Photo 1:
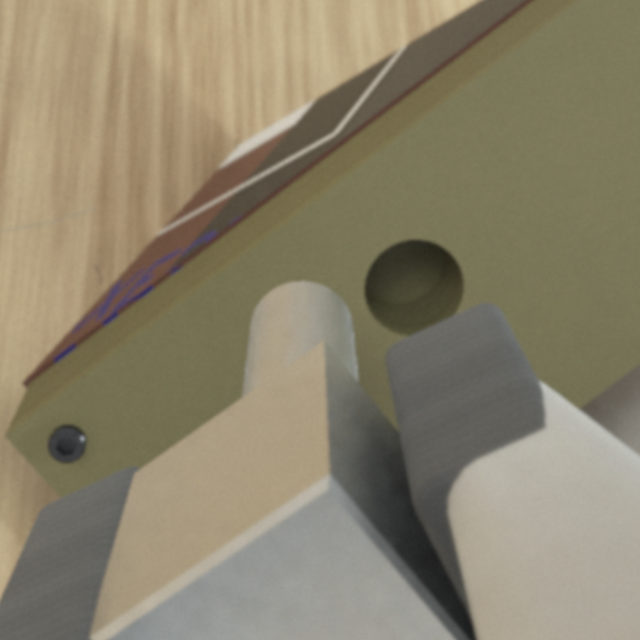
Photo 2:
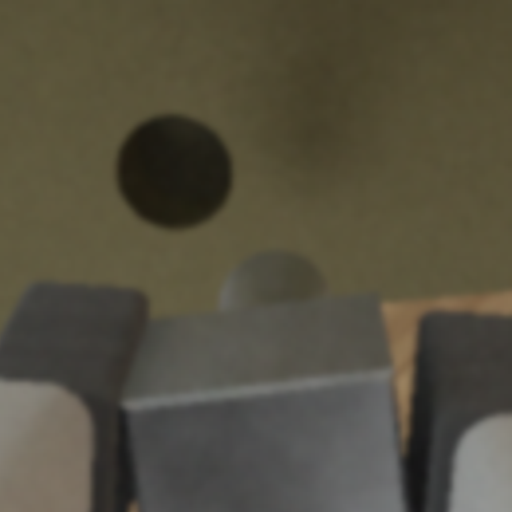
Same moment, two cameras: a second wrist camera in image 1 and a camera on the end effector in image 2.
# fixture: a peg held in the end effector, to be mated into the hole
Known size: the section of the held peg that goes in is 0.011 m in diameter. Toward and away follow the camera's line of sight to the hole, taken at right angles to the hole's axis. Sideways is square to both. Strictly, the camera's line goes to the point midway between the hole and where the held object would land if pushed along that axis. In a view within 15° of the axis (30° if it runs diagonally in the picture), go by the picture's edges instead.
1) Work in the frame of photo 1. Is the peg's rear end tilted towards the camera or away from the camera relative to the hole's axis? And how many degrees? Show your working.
Tip at (301, 329)
30 mm back along its center line: (300, 480)
If it were straight, that would be at (326, 457)
The difference has a component of 13.0 px away from the camera
At about 11.54 px/mm, that's 13.0 / 11.54 = 1.1 mm
Its rear end leans asin(1.1 / 30) = 2° that way, so its tip points towards the camera
Final answer: 2° away
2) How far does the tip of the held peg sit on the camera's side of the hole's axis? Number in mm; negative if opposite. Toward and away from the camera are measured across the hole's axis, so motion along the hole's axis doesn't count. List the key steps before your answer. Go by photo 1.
Photo 1: tip at (301, 329), hole at (414, 288)
Photo 2: tip at (276, 305), hole at (174, 172)
Let g be the gap along the axis, d the offset away from photo 1's camera, and s the offset to the right in photo 1
s ≈ -13.9 mm
In photo 1 it looks -1.9 mm out along the axis: 0.35 g + 0.93 d + 0.14 s = -1.9
In photo 2 it looks 5.1 mm out along the axis: 0.27 g - 0.88 d + 0.39 s = 5.1
Solving: g = 17.6 mm, d = -6.6 mm
Final answer: 6.6
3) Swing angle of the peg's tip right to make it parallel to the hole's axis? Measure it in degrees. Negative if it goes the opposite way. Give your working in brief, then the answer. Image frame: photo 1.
Tip at (301, 329)
30 mm back along its center line: (300, 480)
If it were straight, that would be at (326, 457)
The difference has a component of 32.1 px left
At about 12.47 px/mm, that's 32.1 / 12.47 = 2.6 mm
Its rear end leans asin(2.6 / 30) = 5° that way, so its tip points right
Final answer: -5
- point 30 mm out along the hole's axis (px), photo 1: (465, 381)
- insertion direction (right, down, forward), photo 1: [-0.08, -0.17, 0.98]
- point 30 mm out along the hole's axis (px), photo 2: (123, 247)
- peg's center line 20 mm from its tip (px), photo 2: (275, 370)
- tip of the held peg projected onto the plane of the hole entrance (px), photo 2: (291, 255)
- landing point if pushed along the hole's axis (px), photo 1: (292, 280)
